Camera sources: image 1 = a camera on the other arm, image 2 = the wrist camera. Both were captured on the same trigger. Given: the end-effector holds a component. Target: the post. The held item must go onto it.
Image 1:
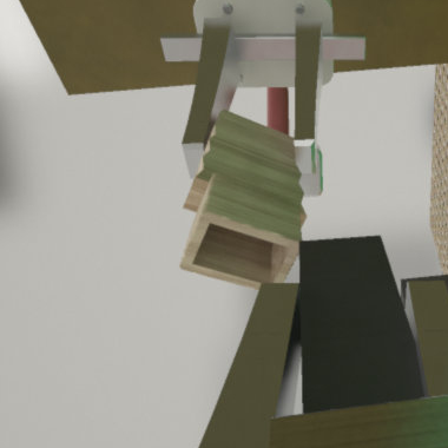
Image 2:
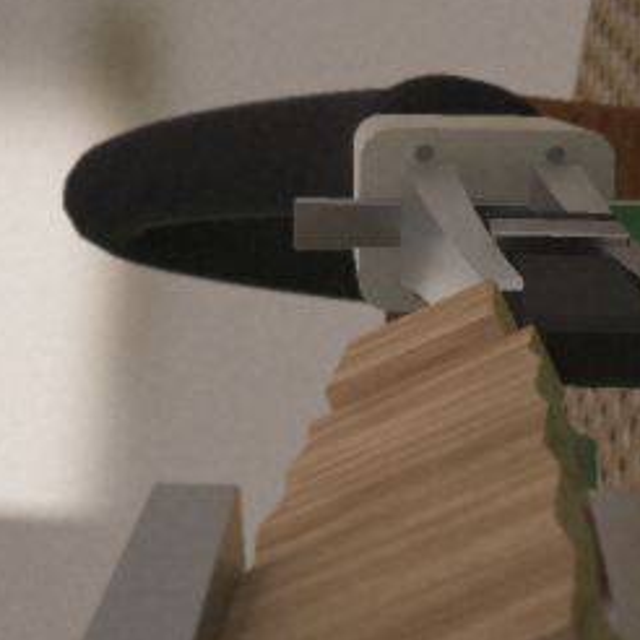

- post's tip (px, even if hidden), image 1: (339,253)
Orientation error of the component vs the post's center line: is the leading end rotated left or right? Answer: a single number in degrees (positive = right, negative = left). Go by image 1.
+2.1
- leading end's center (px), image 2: (442,359)
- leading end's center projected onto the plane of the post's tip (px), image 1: (241,257)
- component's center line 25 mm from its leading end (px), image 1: (247,204)
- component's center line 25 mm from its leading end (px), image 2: (433,420)
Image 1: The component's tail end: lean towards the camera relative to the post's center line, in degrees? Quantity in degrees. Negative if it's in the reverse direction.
-0.3
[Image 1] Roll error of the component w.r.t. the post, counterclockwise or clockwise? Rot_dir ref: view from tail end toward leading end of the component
counterclockwise
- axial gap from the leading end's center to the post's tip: 1 mm
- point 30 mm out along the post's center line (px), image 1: (330,195)
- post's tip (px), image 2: (596,355)
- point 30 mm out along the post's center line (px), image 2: (634,433)
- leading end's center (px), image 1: (242,256)
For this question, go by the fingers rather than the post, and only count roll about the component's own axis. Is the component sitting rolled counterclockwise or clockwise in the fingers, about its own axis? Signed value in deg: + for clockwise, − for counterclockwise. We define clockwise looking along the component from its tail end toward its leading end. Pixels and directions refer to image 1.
-26.7
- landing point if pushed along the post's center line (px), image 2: (442,357)
